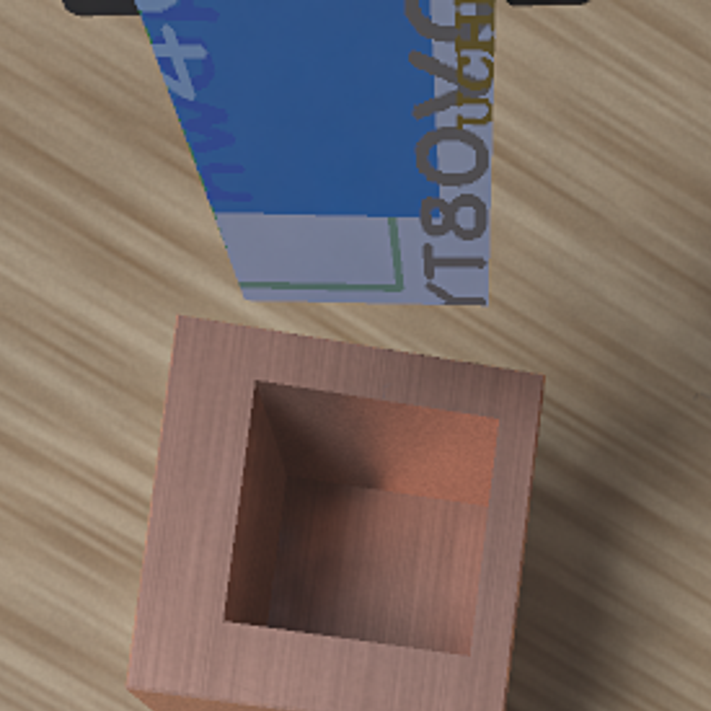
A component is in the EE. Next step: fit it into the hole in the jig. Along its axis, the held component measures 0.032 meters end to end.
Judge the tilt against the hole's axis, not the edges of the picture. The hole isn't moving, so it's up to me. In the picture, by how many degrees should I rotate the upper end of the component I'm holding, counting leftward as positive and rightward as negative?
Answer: -2°
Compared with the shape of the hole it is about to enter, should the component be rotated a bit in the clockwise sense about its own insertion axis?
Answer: Yes
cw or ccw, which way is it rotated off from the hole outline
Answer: ccw
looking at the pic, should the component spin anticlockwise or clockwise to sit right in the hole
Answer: clockwise
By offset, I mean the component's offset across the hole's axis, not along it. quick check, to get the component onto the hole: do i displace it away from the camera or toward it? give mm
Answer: toward the camera, 22 mm
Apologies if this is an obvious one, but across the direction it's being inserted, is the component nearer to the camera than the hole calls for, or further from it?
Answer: further
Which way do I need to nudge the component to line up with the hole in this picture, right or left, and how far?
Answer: Left, 6 mm
